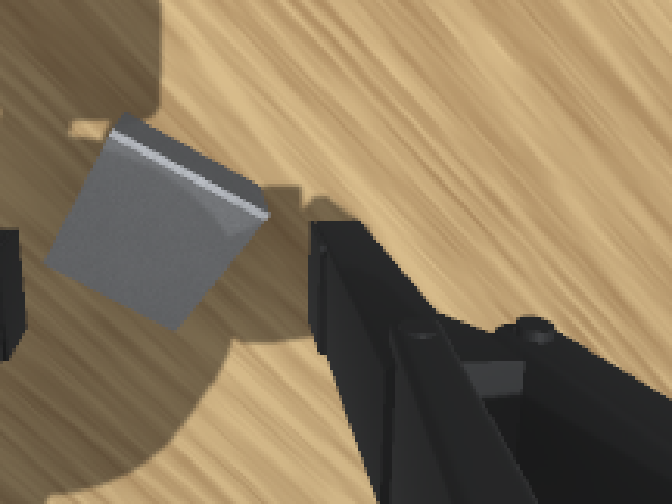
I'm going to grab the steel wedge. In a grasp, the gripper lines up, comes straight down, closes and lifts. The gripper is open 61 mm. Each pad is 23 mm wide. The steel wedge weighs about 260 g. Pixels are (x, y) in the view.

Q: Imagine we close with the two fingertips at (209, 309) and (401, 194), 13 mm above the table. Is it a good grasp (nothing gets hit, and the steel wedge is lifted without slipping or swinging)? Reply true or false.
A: false
